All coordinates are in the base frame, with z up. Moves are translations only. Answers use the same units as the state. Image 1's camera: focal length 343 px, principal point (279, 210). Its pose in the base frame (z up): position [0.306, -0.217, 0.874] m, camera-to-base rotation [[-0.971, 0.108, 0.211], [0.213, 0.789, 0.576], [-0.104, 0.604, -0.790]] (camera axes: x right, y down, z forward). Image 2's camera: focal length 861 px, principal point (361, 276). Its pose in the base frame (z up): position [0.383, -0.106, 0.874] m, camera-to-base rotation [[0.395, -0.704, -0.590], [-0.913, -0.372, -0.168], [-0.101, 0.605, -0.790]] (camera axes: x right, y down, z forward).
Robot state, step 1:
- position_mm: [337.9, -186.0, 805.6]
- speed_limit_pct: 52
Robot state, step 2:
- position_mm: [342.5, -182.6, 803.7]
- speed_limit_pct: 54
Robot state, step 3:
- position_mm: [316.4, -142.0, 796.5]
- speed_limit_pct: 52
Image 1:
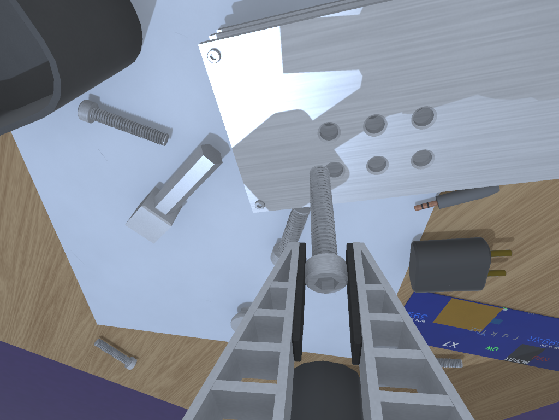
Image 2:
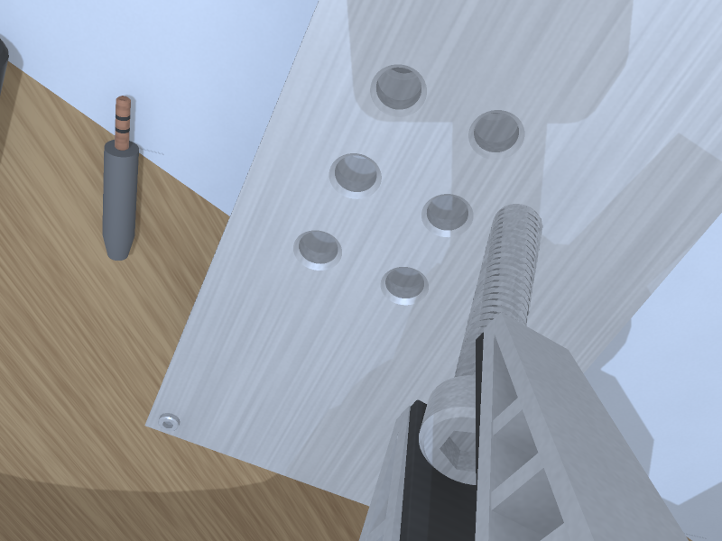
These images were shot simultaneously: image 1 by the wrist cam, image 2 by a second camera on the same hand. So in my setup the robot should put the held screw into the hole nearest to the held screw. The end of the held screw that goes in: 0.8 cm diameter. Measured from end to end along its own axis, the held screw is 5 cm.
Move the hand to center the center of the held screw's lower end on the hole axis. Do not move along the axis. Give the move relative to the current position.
[-4.0, 0.7, 0.0]
